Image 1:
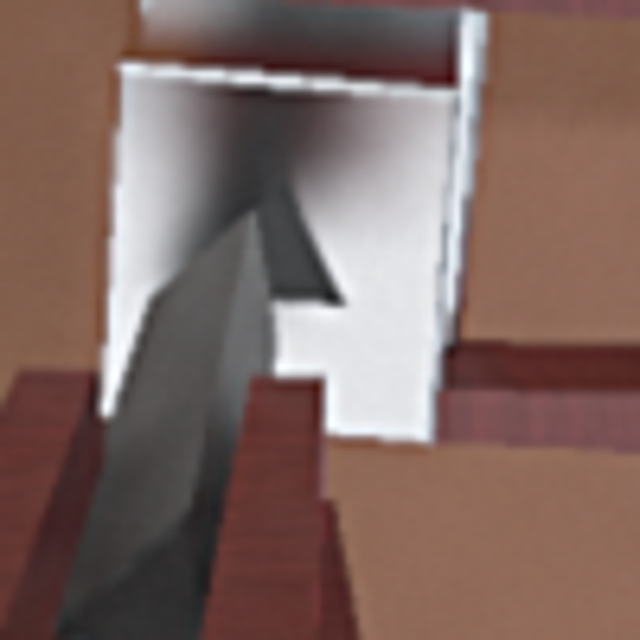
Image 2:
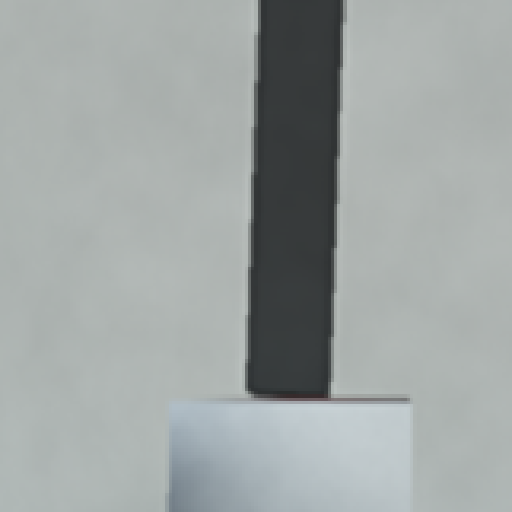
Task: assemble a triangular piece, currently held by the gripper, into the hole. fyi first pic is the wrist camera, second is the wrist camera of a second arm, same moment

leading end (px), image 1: (226, 283)
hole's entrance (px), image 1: (276, 258)
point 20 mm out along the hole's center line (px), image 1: (256, 345)
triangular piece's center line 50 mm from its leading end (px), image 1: (175, 511)
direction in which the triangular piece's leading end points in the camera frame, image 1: [-0.02, -0.23, 0.97]
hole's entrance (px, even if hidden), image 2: (296, 410)
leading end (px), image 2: (282, 399)
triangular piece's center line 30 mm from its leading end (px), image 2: (295, 50)
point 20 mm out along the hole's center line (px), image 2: (296, 175)
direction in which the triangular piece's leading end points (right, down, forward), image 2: [-0.04, 1.00, 0.03]
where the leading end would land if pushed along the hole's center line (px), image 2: (282, 414)
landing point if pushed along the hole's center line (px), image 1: (228, 277)

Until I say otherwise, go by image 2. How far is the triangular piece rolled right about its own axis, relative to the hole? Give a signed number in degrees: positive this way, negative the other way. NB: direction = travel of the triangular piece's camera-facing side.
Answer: -15

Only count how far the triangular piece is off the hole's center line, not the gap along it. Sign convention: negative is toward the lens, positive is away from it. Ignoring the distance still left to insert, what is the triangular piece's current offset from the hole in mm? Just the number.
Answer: 3

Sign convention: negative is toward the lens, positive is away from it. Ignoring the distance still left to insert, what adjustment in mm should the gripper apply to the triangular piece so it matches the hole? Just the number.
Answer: -3

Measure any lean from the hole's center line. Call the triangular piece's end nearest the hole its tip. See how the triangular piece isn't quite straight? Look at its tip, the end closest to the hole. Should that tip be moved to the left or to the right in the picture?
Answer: Right

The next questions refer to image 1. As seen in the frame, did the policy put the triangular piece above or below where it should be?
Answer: Below

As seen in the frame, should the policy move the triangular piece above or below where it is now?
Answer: Above
